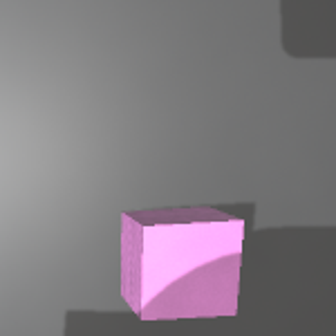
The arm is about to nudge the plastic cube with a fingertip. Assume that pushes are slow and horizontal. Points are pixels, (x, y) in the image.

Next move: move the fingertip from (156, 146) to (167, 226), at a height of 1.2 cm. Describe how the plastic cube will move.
It slides along with almost no turn.
